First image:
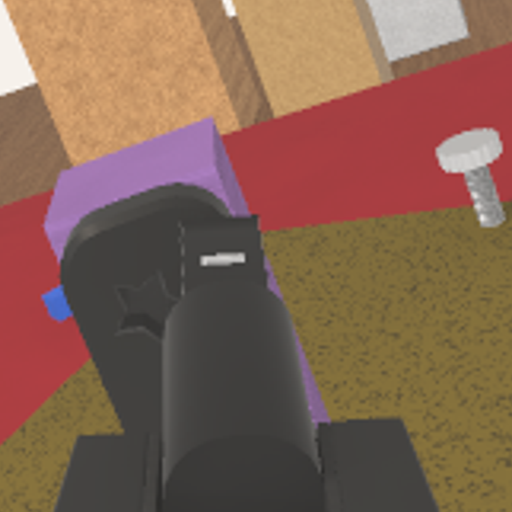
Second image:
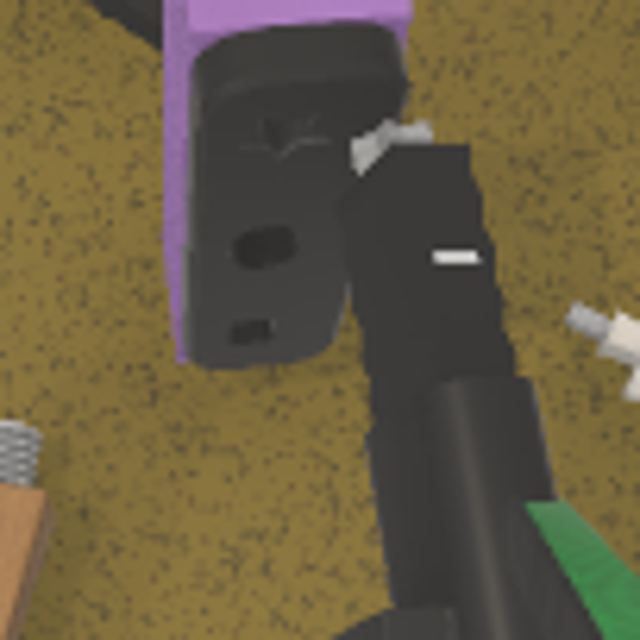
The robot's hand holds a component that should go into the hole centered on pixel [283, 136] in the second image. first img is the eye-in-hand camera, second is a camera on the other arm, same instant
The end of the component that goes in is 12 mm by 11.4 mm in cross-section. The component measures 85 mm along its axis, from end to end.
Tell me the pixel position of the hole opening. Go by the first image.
[148, 308]
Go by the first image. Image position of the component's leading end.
[221, 263]
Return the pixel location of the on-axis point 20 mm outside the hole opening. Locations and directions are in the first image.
[144, 358]
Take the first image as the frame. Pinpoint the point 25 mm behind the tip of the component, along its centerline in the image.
[227, 326]
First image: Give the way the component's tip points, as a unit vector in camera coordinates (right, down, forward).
[-0.04, -0.30, 0.95]
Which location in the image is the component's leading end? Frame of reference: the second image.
[392, 136]
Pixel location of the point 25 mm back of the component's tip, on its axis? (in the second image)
[423, 292]
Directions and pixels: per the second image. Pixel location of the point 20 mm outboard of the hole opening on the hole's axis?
[303, 257]
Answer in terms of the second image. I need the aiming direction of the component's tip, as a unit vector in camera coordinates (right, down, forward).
[-0.13, -0.91, 0.39]
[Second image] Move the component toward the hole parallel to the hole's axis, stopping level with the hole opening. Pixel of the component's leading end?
[387, 111]
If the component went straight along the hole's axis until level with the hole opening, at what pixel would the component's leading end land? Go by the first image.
[221, 254]
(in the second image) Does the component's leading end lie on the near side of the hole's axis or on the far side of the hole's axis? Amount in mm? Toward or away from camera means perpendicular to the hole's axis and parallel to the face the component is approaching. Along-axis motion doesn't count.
Near side, 1.9 mm
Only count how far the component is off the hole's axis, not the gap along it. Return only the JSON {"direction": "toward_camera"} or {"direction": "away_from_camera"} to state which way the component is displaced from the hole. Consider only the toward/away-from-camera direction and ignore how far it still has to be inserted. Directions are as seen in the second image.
{"direction": "toward_camera"}
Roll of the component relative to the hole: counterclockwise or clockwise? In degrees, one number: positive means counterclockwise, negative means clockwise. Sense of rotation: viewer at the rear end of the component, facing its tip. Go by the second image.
-17
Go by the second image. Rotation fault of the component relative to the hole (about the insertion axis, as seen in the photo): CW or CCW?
CW
